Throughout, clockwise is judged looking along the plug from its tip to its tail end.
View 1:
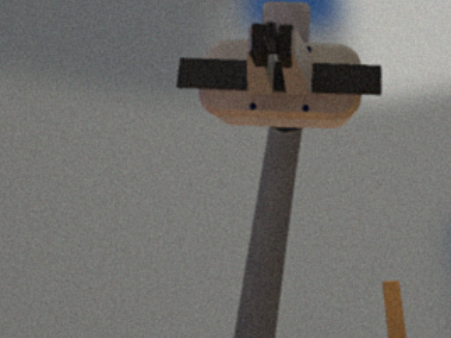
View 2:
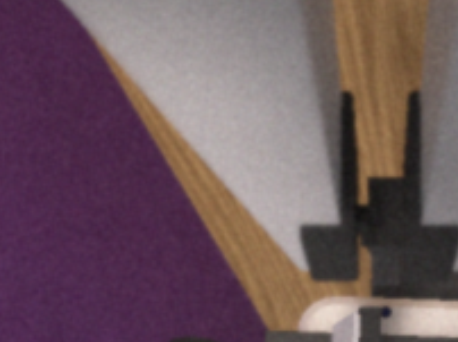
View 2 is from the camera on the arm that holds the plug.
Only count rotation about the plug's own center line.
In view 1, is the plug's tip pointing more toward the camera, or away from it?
Toward

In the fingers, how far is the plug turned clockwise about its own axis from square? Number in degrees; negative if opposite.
0

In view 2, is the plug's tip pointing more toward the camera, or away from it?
Away
